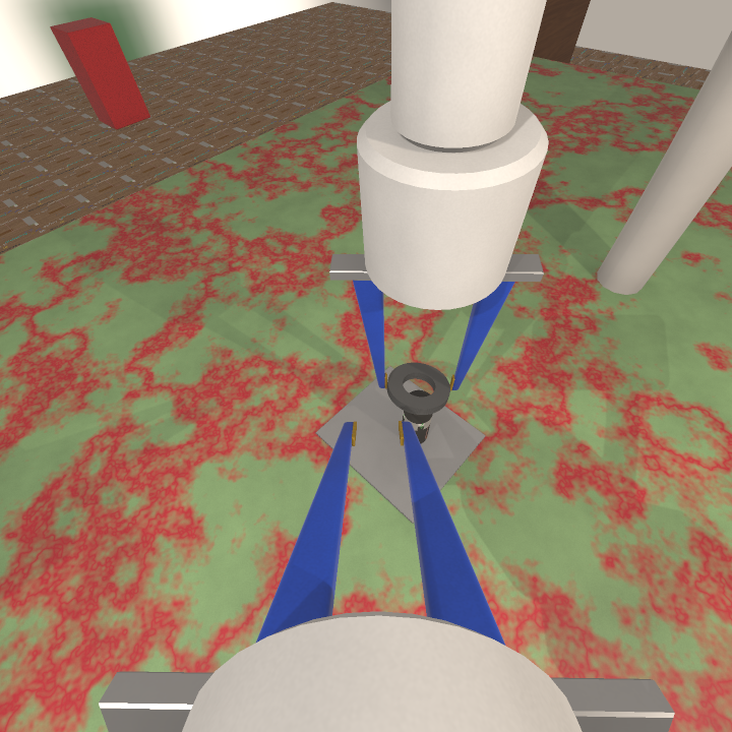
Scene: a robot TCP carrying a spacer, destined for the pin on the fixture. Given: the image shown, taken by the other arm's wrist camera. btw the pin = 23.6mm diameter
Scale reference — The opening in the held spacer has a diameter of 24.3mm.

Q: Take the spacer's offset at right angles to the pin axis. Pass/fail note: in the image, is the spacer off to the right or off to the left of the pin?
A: Off to the left

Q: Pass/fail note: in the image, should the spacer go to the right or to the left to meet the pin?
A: To the right

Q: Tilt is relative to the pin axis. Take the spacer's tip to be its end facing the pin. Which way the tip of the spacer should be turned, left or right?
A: It should be turned to the right.

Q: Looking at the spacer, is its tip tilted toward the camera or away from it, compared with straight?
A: toward
